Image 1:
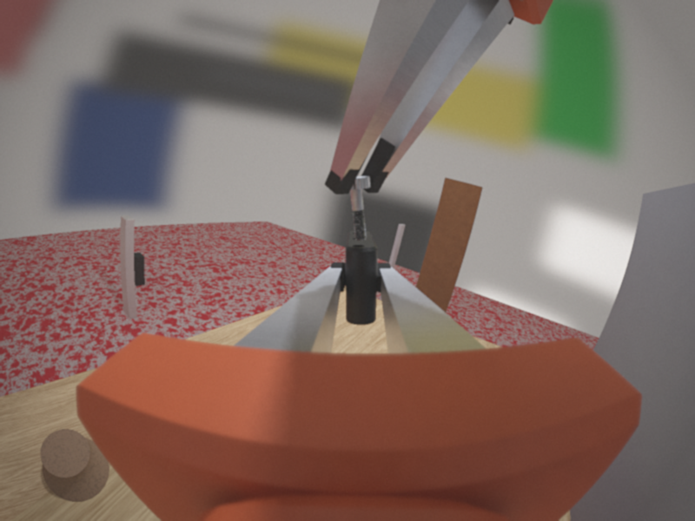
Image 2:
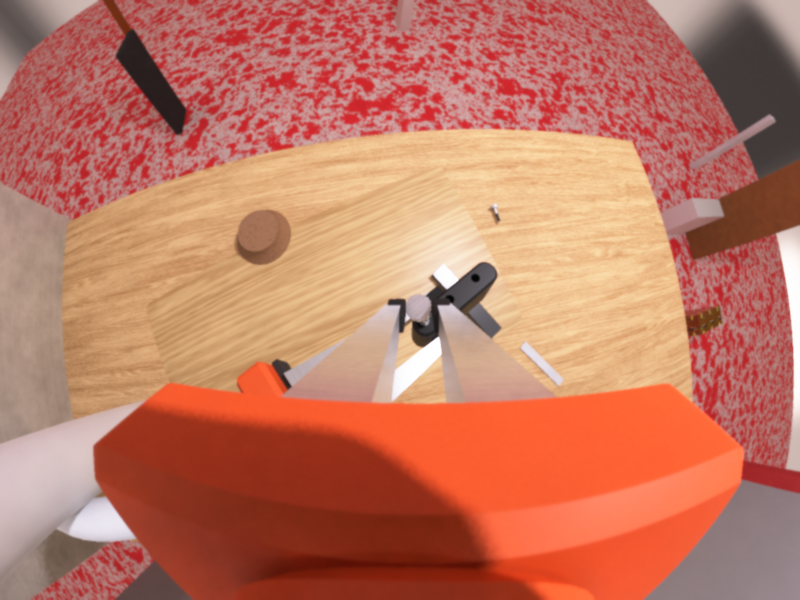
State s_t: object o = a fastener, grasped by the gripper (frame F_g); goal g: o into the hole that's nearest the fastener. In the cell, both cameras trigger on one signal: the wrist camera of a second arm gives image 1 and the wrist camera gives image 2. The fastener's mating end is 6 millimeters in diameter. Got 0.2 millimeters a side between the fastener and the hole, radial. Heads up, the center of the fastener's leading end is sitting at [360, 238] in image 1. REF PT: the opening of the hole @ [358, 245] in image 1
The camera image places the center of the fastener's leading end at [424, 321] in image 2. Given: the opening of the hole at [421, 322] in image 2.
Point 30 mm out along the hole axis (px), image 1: [358, 187]
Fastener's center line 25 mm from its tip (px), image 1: [356, 190]
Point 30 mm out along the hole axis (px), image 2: [423, 308]
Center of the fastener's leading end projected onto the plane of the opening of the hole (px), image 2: [424, 322]
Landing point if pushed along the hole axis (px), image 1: [360, 245]
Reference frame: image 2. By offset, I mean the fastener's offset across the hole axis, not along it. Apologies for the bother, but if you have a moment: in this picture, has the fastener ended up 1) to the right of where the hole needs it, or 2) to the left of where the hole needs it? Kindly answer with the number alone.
1
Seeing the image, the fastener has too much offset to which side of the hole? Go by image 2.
The right
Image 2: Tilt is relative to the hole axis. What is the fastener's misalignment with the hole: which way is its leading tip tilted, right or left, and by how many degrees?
Right, 8.8 degrees
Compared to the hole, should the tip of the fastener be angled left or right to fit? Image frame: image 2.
Left.
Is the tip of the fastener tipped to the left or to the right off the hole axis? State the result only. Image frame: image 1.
Right
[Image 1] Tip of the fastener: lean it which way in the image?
Left
